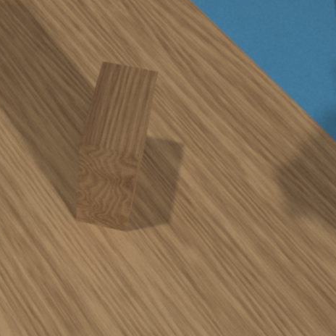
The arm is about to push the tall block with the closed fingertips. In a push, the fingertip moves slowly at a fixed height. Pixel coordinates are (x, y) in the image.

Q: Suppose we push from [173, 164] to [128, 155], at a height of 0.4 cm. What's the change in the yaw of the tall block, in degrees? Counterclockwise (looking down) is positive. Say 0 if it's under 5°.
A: 19
